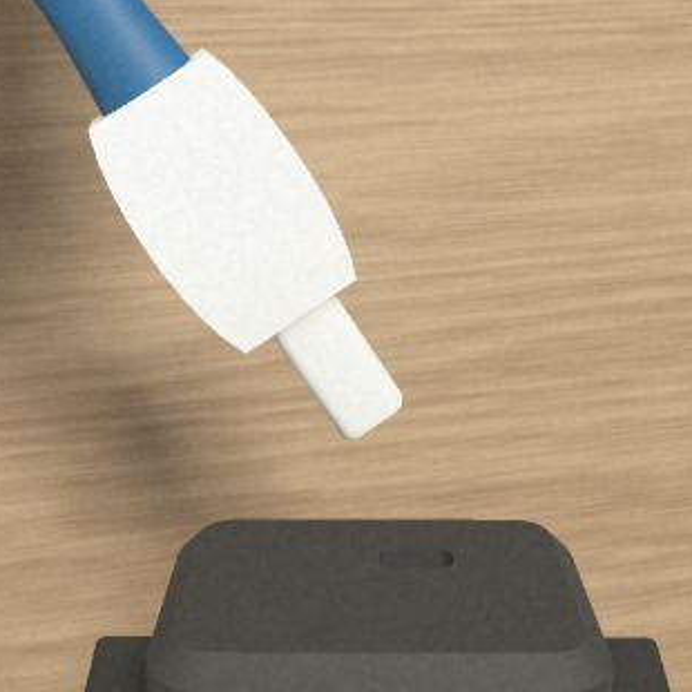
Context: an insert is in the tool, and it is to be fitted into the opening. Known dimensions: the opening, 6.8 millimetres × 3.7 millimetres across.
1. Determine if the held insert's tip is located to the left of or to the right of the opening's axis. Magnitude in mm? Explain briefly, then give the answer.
Tip at [374, 417], opening at [415, 557]
Gap along the axis ≈ 13.5 mm
Pushed straight in, it lands at [373, 559]
Its miss has a component of 42.0 px to the left
Scale that way ≈ 10.94 px/mm
Offset = 42.0 / 10.94 = 3.8 mm
Answer: Left, 3.8 mm
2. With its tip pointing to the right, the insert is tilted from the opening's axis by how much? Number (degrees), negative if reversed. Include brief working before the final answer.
Tip at [374, 417]
30 mm back along its center line: [185, 144]
If it were straight, that would be at [374, 84]
The difference has a component of 184.5 px to the left
At about 11.7 px/mm, that's 184.5 / 11.7 = 15.8 mm
Its tail end leans asin(15.8 / 30) = 32° that way, so its tip points to the right
Answer: 32
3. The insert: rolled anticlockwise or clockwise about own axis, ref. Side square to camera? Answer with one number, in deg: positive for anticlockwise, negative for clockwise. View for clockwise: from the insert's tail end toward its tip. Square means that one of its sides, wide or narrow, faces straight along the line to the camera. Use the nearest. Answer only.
-4
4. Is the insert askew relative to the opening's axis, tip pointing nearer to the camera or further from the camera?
Further
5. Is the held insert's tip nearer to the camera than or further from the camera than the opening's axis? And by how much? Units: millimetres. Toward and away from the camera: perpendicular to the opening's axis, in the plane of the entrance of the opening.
Nearer, 0.4 mm
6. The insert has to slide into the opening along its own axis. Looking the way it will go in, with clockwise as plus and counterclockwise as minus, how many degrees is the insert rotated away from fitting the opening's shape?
-9°
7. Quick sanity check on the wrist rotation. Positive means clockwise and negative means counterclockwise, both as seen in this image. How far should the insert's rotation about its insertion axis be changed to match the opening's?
9°
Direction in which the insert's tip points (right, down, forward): [0.53, 0.82, 0.22]
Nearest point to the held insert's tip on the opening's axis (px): [416, 416]
